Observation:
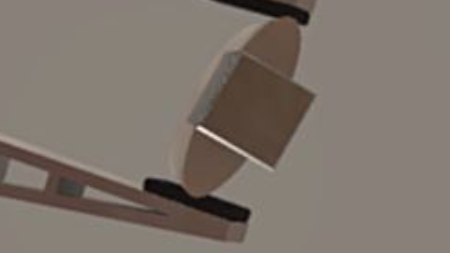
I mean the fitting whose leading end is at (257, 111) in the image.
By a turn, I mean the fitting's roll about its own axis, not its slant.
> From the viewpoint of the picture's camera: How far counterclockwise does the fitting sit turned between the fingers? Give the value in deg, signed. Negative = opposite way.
-14
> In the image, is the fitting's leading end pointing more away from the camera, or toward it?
toward
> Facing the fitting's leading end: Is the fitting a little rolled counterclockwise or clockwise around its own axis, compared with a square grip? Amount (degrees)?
clockwise, 14°
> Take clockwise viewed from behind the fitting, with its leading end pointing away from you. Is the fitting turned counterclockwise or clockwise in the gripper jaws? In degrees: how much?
counterclockwise, 14°
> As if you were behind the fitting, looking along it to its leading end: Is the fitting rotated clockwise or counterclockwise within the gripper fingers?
counterclockwise
